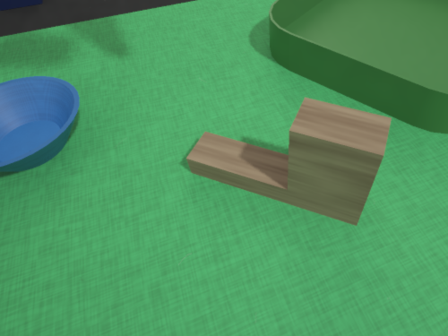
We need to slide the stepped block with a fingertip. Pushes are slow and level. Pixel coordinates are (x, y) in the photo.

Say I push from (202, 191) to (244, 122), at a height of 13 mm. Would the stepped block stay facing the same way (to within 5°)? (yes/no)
no
